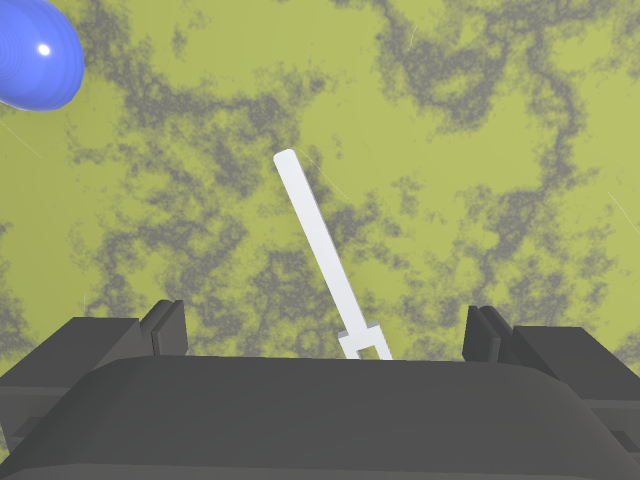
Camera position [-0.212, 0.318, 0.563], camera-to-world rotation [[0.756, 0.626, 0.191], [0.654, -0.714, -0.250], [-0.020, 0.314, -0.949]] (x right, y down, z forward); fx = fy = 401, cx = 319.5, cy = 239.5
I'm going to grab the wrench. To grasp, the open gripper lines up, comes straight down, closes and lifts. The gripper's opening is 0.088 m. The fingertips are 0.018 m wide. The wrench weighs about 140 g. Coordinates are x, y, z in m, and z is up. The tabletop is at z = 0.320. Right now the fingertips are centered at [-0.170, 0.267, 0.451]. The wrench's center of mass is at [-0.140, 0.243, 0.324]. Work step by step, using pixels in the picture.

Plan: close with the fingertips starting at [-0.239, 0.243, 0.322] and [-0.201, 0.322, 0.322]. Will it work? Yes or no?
Open fingertips: [212, 174] and [348, 114]
Their height above the table: 0.002 m
Way in: clear.
The fingers overlap it by 0.006 m from their tips.
Width at the pads: 0.012 m
Once gripped, the pads press on it head-on.
Weight: about 140 g
Center of mass: [335, 276], 0.084 m horizontally from the middle of where it's gripped
The pads can hold that.
Answer: Yes
